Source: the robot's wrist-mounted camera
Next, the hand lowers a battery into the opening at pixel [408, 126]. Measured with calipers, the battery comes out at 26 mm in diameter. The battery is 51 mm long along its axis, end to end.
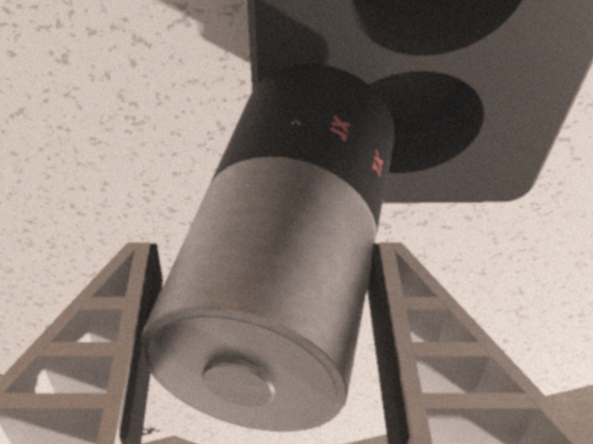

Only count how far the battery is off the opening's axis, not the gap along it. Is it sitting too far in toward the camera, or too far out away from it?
Too far in toward the camera
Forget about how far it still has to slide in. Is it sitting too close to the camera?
Yes
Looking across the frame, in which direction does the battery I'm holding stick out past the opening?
To the left.
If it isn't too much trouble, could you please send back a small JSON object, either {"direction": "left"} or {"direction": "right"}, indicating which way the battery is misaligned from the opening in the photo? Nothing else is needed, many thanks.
{"direction": "left"}
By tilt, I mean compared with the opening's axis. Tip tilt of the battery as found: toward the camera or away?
As found, the tip is tilted 11° away from the camera.
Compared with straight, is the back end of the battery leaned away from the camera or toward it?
Toward the camera
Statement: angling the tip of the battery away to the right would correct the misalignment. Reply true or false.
false
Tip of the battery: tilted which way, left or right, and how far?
12° to the right
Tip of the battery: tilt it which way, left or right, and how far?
12° to the left
